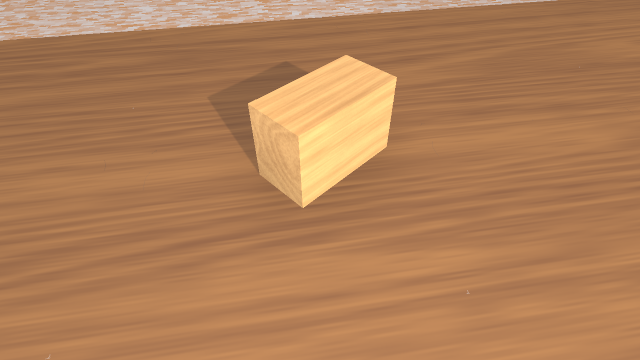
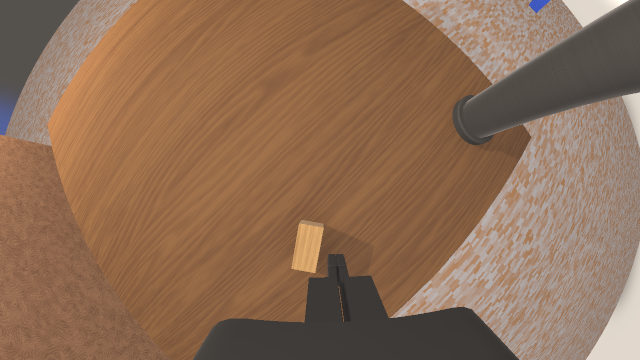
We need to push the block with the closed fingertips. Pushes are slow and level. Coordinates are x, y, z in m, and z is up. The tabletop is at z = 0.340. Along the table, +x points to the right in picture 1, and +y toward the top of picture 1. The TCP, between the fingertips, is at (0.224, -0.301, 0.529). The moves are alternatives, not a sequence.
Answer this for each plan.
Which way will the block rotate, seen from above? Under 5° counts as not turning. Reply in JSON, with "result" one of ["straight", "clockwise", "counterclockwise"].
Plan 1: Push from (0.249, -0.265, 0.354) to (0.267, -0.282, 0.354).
{"result": "clockwise"}
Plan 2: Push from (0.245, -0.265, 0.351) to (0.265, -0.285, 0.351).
{"result": "clockwise"}
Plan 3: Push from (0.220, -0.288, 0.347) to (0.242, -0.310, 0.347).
{"result": "counterclockwise"}
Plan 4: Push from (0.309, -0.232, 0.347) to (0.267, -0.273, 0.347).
{"result": "counterclockwise"}
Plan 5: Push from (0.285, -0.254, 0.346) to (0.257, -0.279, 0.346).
{"result": "counterclockwise"}
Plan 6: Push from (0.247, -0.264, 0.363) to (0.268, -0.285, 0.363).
{"result": "clockwise"}
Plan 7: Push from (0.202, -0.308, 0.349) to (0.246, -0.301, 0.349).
{"result": "counterclockwise"}
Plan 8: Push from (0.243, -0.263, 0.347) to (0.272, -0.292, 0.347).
{"result": "clockwise"}
